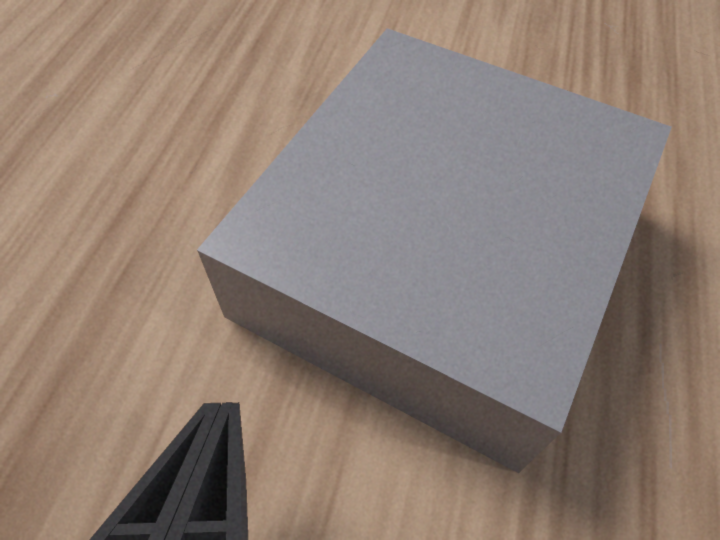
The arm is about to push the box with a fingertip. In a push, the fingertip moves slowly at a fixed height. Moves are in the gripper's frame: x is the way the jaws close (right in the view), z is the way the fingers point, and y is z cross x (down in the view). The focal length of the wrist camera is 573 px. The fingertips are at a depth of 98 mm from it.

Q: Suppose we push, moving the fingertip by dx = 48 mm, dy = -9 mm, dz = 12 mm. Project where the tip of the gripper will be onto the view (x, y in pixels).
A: (493, 355)

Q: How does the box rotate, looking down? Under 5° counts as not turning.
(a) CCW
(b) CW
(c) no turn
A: a

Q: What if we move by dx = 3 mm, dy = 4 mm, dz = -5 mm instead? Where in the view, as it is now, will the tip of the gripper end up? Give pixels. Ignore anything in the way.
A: (238, 480)

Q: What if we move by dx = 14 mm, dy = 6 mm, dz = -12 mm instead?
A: (306, 520)

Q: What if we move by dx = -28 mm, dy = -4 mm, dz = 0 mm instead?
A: (57, 425)
